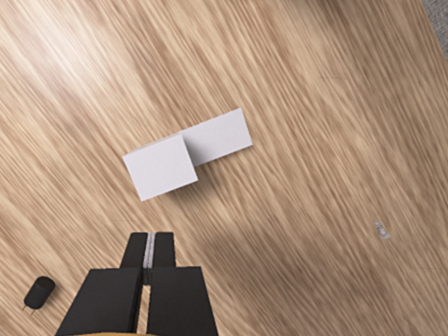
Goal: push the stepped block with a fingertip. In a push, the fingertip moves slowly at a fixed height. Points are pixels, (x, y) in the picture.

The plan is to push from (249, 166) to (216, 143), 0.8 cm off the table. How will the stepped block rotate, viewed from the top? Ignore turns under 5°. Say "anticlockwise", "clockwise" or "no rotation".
anticlockwise
